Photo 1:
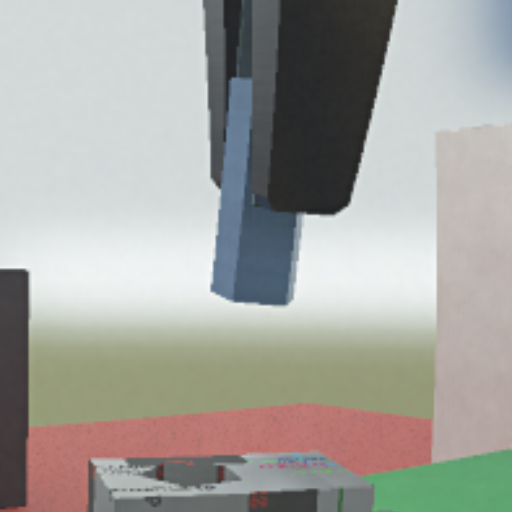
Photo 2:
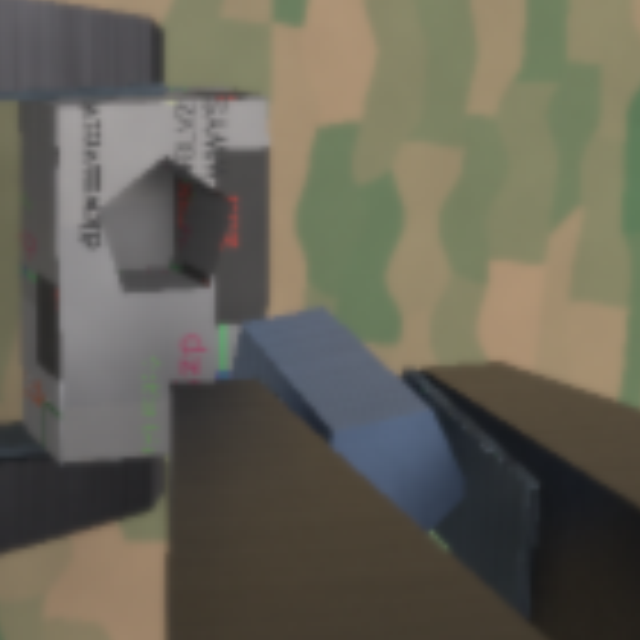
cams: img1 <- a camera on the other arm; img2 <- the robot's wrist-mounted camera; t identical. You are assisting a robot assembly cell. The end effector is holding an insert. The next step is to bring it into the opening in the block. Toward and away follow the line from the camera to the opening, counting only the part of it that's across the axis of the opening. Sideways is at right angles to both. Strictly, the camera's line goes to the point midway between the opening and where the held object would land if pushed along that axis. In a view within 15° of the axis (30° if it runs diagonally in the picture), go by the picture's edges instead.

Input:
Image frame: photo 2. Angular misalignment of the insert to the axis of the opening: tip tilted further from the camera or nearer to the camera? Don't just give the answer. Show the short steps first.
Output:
Tip at (289, 370)
30 mm back along its center line: (387, 483)
If it were straight, that would be at (429, 450)
The difference has a component of 19.4 px nearer to the camera
At about 11.6 px/mm, that's 19.4 / 11.6 = 1.7 mm
Its tail end leans asin(1.7 / 30) = 3° that way, so its tip points further from the camera
=> further
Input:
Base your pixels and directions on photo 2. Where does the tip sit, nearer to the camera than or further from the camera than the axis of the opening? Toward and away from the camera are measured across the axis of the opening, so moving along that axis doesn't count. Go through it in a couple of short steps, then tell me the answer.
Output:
Photo 2: tip at (289, 370), opening at (166, 230)
Photo 1: tip at (254, 297), opening at (191, 473)
Let g be the gap along the axis, d the offset away from photo 2's camera, and s the offset downward in photo 2
s ≈ 6.2 mm
In photo 2 it looks 15.4 mm out along the axis: 0.32 g + 0.94 d - 0.05 s = 15.4
In photo 1 it looks 25.0 mm out along the axis: 0.97 g + 0.23 d - 0.06 s = 25.0
Solving: g = 24.1 mm, d = 8.5 mm
=> further
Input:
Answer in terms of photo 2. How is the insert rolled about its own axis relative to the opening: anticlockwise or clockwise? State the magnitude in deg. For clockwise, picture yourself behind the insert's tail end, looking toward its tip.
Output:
27 degrees clockwise
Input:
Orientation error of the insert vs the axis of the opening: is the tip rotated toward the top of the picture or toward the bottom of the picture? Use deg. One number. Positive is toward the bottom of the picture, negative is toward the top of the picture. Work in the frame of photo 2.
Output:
-7
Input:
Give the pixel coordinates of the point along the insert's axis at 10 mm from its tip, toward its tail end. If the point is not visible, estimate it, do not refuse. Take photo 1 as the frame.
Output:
(262, 228)
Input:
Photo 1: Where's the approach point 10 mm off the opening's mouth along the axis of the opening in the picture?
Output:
(194, 403)
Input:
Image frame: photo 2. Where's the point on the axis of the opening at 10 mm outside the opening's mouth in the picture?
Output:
(197, 244)
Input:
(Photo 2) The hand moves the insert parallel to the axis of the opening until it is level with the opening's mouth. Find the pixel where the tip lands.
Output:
(205, 321)
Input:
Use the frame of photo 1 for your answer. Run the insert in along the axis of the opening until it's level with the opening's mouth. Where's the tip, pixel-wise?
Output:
(248, 465)
